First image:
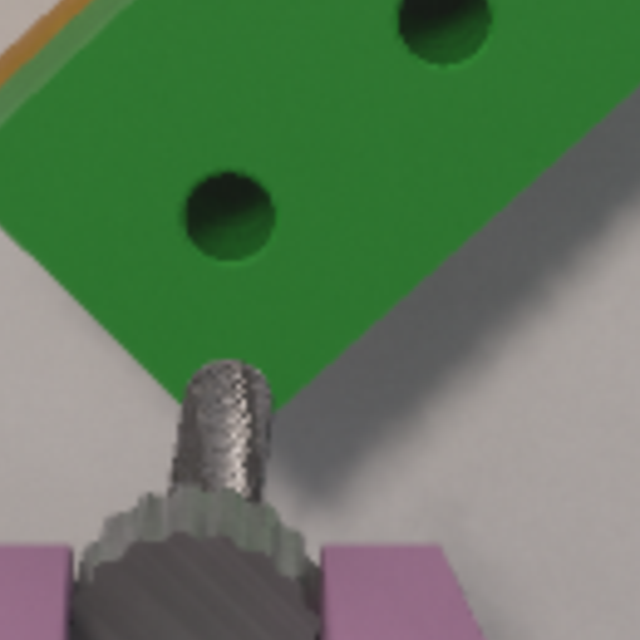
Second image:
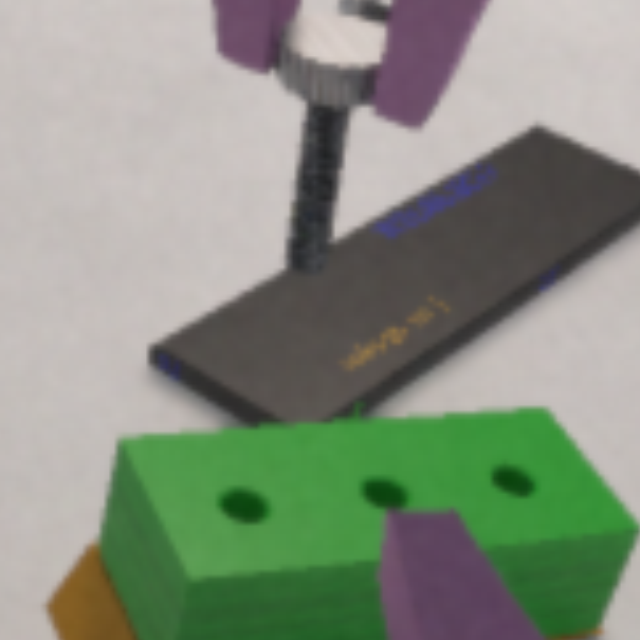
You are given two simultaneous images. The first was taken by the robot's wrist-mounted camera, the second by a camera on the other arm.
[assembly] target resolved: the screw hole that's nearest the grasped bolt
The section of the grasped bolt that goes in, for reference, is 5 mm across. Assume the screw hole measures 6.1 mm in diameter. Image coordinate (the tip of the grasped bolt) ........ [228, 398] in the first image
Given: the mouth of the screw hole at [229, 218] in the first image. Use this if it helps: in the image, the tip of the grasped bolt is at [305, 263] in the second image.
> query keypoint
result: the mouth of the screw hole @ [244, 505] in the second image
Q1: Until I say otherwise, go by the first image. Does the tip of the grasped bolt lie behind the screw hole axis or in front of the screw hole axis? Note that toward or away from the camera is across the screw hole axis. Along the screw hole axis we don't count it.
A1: behind
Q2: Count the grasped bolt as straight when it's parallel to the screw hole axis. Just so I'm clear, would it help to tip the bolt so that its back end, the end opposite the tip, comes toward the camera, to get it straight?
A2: Yes
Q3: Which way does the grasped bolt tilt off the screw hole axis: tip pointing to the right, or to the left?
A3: right
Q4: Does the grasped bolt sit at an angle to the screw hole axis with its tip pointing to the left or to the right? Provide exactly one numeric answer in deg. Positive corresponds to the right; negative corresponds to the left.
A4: 3
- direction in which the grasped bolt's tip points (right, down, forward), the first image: [0.07, -0.35, 0.94]
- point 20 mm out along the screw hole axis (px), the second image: [279, 370]
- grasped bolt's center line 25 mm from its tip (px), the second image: [335, 62]
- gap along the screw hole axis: 34.8 mm
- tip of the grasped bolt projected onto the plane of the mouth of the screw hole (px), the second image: [243, 508]
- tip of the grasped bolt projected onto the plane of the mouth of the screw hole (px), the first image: [231, 230]
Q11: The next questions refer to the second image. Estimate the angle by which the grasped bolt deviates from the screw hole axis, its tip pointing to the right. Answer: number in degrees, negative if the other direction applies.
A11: 4
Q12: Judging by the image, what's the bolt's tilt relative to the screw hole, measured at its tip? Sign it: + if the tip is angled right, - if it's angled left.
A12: 4°
